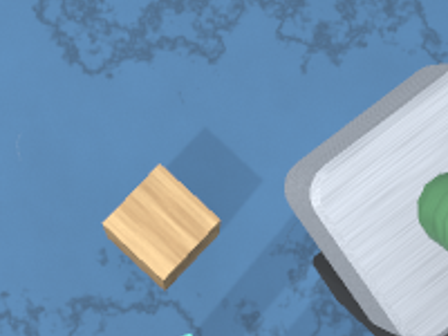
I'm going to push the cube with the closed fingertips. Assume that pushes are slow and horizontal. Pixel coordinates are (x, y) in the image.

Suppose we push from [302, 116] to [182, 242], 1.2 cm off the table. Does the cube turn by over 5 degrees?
Yes.
